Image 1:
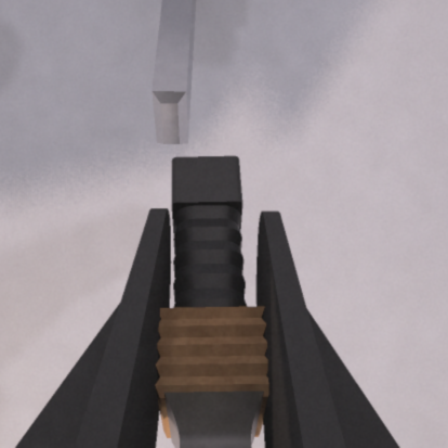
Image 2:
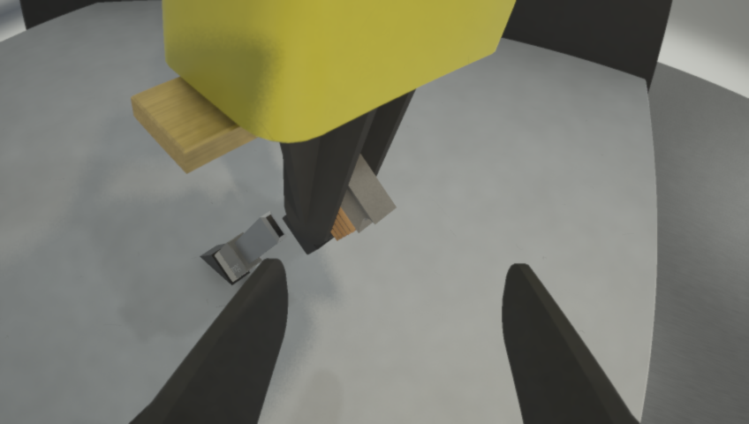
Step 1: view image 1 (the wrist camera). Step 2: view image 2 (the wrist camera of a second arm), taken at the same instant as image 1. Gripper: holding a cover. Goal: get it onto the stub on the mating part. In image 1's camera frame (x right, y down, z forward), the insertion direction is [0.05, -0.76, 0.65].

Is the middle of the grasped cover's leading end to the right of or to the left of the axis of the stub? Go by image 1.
Right

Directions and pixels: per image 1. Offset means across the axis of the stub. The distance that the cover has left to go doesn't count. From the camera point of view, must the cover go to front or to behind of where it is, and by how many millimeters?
To front, 7.9 mm

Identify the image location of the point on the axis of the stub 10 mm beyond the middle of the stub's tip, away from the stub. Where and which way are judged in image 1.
[166, 171]

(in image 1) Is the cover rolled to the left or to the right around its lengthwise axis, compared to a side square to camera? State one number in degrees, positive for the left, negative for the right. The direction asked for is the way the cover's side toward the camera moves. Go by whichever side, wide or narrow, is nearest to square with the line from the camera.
-1

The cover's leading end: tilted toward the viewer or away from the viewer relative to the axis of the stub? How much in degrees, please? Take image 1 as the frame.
0°

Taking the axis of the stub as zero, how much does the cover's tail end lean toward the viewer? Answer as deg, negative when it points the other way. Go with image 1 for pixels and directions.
0

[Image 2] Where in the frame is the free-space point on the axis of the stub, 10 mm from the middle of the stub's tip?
[283, 218]

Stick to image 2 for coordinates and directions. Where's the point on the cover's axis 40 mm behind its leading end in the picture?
[355, 195]

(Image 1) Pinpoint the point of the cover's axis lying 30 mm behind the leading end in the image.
[211, 364]

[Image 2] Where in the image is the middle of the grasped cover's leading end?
[303, 230]

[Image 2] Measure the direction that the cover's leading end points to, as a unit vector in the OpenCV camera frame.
[-0.57, 0.33, 0.76]

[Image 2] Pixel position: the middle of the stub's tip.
[275, 225]

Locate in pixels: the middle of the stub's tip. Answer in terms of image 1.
[170, 124]

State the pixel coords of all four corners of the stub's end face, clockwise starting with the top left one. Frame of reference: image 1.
[160, 103], [177, 103], [179, 144], [163, 144]

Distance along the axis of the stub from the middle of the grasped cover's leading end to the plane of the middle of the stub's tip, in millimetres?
7.1 mm

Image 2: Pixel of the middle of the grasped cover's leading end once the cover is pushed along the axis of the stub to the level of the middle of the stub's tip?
[296, 235]

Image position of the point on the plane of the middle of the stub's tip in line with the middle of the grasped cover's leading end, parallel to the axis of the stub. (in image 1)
[206, 156]

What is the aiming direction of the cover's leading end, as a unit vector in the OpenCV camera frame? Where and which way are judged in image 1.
[0.00, -0.76, 0.65]

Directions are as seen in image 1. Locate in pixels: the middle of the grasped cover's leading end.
[205, 188]
